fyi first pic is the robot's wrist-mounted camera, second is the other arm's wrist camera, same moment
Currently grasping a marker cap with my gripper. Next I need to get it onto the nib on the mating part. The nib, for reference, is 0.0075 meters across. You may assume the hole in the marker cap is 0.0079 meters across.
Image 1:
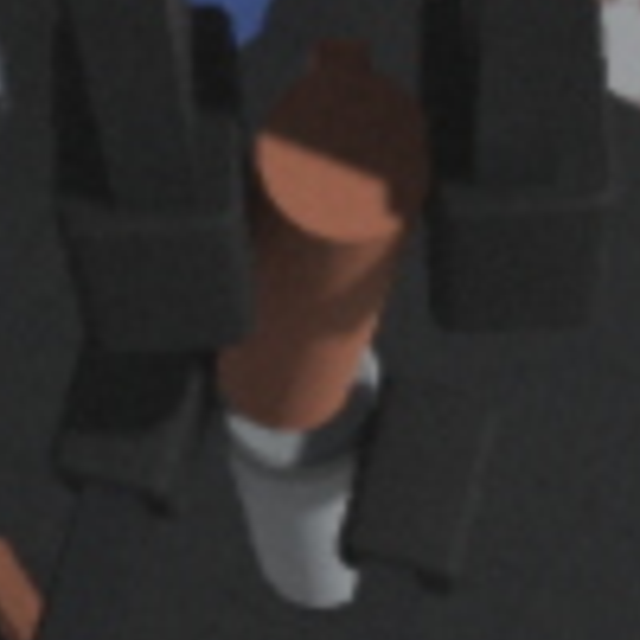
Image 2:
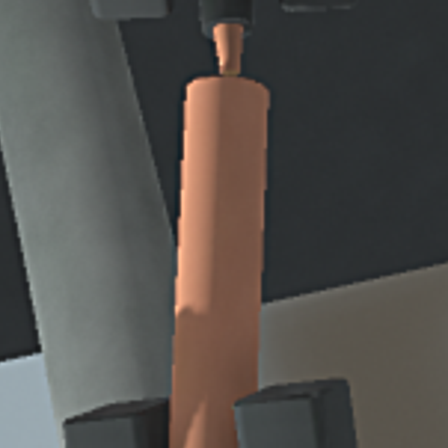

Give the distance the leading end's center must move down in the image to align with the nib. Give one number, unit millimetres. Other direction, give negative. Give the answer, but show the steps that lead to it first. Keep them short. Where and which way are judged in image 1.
Leading end at [285, 368], nib at [289, 343]
Gap along the axis ≈ 3.3 mm
Pushed straight on, it lands at [286, 377]
Its miss has a component of 34.6 px down in the image
Scale that way ≈ 12.75 px/mm
Offset = 34.6 / 12.75 = 2.7 mm
Answer: -2.7
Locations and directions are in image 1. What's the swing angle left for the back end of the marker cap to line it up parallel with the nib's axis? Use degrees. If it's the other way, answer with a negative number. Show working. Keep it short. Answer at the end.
Leading end at [285, 368]
50 mm back along its center line: [344, 164]
If it were straight, that would be at [254, 174]
The difference has a component of 89.8 px right
At about 17.36 px/mm, that's 89.8 / 17.36 = 5.2 mm
Its back end leans asin(5.2 / 50) = 6° that way, so its leading end points left
Answer: 6
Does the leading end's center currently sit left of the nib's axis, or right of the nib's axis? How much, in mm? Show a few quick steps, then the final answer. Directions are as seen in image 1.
Leading end at [285, 368], nib at [289, 343]
Gap along the axis ≈ 3.3 mm
Pushed straight on, it lands at [286, 377]
Its miss has a component of 2.7 px left
Scale that way ≈ 12.92 px/mm
Offset = 2.7 / 12.92 = 0.2 mm
Answer: left, 0.2 mm
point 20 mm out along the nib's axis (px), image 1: [279, 276]
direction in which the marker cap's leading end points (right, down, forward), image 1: [-0.10, 0.08, 0.99]
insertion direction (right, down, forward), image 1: [0.00, 0.07, 1.00]
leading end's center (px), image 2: [227, 89]
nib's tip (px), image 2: [230, 72]
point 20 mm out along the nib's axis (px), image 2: [239, 223]
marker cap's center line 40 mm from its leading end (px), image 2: [213, 410]
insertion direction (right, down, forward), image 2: [-0.06, -0.97, 0.25]
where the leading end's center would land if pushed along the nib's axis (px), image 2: [226, 64]
